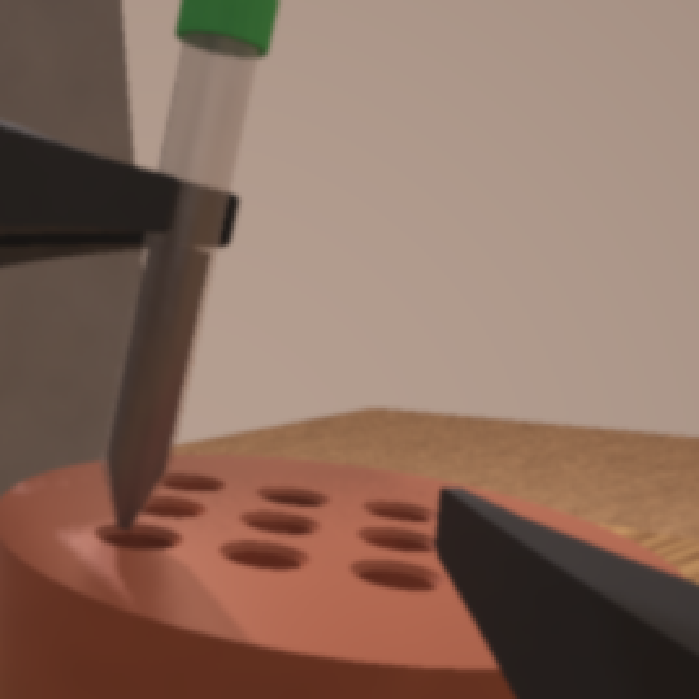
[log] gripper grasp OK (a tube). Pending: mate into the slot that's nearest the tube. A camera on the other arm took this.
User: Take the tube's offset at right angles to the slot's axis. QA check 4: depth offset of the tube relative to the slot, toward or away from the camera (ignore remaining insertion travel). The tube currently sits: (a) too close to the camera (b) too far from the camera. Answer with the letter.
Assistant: b

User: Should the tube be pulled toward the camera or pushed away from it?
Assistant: pulled

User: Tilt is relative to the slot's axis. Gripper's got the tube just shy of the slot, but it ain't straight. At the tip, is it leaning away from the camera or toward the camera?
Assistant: Toward

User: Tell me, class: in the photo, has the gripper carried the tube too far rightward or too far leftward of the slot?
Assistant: It has carried it too far leftward.

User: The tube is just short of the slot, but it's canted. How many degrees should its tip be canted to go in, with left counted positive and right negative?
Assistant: -7°
